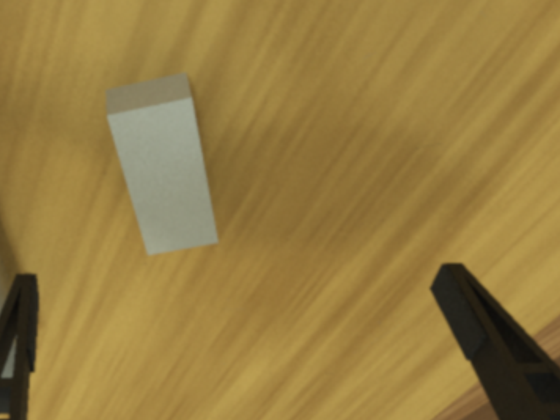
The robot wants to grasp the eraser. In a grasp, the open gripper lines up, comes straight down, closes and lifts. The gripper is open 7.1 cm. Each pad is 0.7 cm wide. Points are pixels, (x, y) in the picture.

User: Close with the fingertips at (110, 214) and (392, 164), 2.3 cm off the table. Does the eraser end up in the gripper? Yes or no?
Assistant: No
